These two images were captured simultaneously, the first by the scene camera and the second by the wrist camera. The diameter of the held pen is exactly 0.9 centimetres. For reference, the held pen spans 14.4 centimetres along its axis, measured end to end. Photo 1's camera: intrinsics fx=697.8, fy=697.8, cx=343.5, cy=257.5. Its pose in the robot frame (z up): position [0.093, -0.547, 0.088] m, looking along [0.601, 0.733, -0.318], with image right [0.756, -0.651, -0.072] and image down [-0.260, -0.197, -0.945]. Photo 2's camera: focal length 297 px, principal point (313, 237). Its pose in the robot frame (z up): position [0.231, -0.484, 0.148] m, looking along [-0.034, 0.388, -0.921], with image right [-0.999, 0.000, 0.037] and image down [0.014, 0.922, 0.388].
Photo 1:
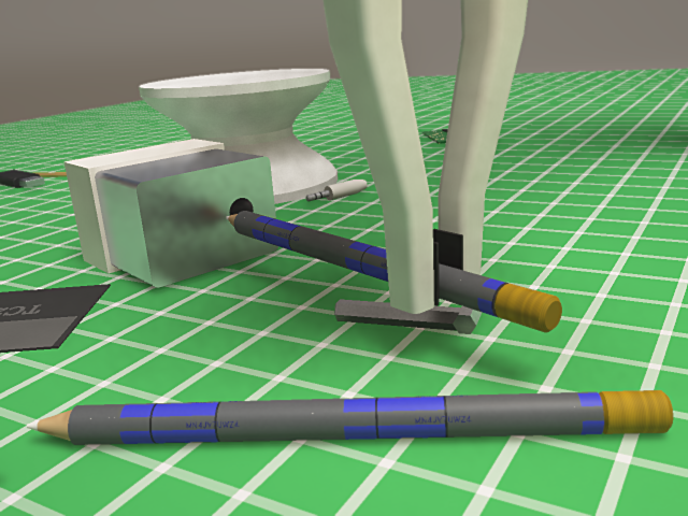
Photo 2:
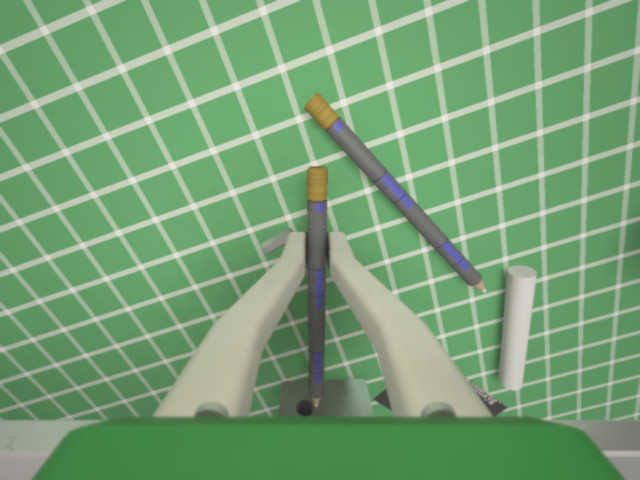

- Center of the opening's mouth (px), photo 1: (241, 211)
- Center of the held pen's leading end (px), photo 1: (227, 217)
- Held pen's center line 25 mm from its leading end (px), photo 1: (263, 228)
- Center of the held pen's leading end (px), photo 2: (316, 406)
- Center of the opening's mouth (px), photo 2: (305, 407)
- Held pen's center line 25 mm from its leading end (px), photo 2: (316, 375)
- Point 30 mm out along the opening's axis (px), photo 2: (304, 370)
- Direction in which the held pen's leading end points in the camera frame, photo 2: [0.00, 0.92, 0.38]
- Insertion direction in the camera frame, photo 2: [0.00, 0.92, 0.39]
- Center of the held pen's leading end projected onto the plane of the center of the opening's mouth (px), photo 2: (316, 406)
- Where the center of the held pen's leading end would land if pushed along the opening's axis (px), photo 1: (226, 217)

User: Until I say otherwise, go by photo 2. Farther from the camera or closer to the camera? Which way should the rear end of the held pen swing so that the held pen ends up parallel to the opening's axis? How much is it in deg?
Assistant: 0 degrees

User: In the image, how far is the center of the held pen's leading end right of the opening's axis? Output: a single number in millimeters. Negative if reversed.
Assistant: 7

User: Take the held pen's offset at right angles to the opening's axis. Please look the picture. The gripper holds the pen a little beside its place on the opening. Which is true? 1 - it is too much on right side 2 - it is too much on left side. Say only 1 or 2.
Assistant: 1

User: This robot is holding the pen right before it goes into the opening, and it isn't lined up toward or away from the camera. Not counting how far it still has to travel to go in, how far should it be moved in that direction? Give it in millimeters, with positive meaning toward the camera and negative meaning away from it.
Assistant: +1 mm
